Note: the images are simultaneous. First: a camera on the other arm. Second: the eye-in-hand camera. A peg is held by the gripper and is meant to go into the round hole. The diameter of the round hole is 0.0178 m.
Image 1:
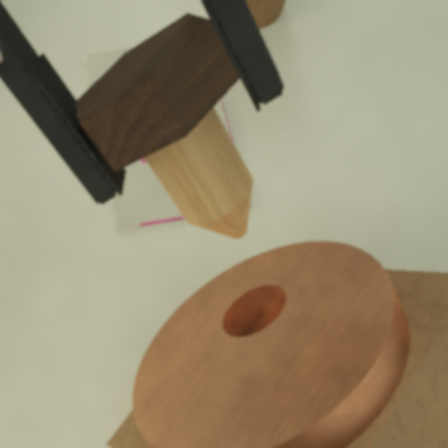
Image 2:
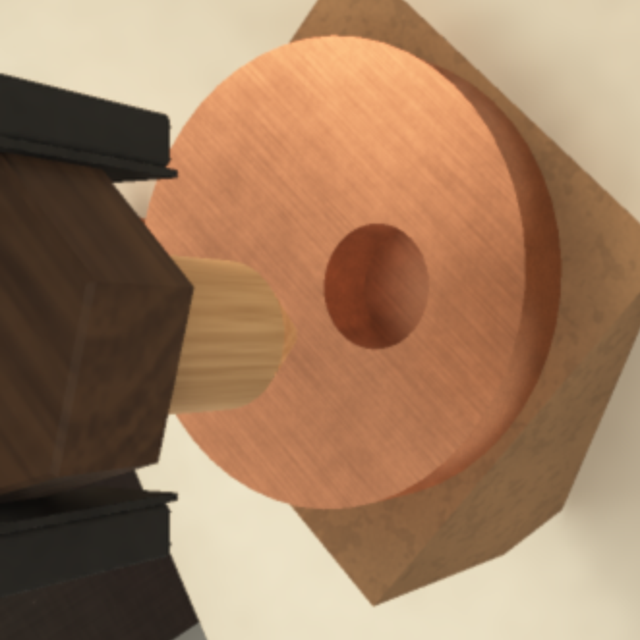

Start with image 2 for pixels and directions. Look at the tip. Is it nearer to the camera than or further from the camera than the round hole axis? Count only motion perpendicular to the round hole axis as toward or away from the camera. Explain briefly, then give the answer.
Image 2: tip at (285, 335), round hole at (375, 286)
Image 1: tip at (240, 234), round hole at (253, 310)
Let g be the gap along the axis, d the offset away from image 2's camera, and s the offset downward in image 2
s ≈ 6.8 mm
In image 2 it looks 10.3 mm out along the axis: 0.59 g + 0.81 d - 0.03 s = 10.3
In image 1 it looks 16.1 mm out along the axis: 0.82 g - 0.54 d - 0.17 s = 16.1
Solving: g = 20.0 mm, d = -1.6 mm
=> nearer

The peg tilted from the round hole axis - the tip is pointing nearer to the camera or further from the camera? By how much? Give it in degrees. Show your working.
Tip at (285, 335)
30 mm back along its center line: (73, 335)
If it were straight, that would be at (73, 335)
The difference has a component of 0.0 px nearer to the camera
At about 7.51 px/mm, that's 0.0 / 7.51 = 0.0 mm
Its tail end leans asin(0.0 / 30) = 0° that way
=> 0°
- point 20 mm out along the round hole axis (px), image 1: (214, 250)
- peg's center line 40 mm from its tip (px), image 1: (140, 71)
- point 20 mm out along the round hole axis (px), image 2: (277, 279)
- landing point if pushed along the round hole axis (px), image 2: (382, 335)
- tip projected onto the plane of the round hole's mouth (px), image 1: (277, 295)
